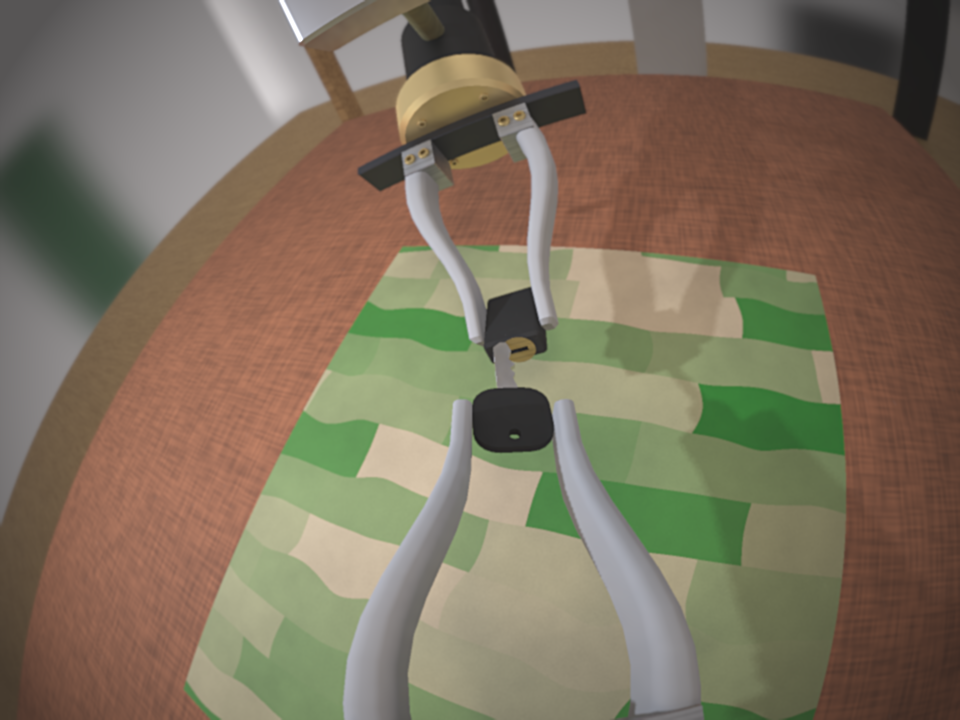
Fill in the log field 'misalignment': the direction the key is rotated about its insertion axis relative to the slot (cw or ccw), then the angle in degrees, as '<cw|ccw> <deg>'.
cw 23
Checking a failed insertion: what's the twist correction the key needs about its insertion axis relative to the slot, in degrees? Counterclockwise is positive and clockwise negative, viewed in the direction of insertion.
23°
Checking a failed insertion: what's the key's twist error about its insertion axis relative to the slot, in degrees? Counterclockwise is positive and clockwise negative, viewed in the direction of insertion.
-23°
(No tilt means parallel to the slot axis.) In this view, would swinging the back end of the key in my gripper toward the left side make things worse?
No
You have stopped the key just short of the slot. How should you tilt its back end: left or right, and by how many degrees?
Left, 6°
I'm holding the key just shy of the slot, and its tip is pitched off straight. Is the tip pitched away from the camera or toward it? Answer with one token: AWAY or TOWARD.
AWAY
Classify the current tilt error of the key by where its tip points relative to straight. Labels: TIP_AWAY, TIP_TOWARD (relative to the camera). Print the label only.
TIP_AWAY
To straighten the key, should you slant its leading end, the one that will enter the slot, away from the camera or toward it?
toward
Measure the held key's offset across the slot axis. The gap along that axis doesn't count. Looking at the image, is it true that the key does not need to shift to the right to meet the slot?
No
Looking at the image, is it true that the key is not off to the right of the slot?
Yes
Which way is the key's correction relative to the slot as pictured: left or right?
Right
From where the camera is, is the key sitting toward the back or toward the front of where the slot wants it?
front
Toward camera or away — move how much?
3.3 mm away from the camera.
